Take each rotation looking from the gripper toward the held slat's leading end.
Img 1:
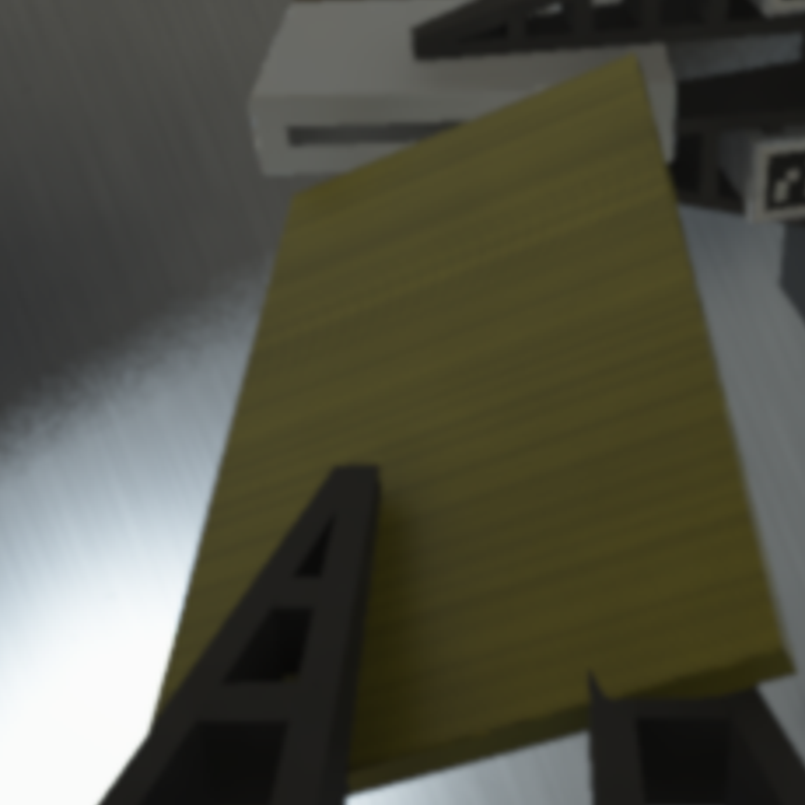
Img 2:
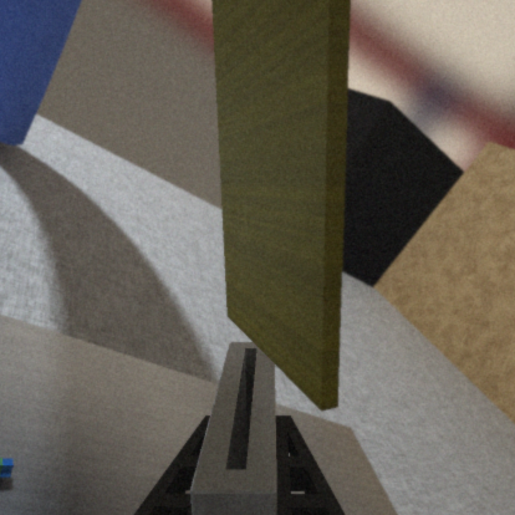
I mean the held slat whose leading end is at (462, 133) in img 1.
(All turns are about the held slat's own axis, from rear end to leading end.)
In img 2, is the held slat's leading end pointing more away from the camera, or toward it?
Away
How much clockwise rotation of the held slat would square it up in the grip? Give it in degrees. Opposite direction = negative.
23
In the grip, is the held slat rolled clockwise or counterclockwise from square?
Counterclockwise
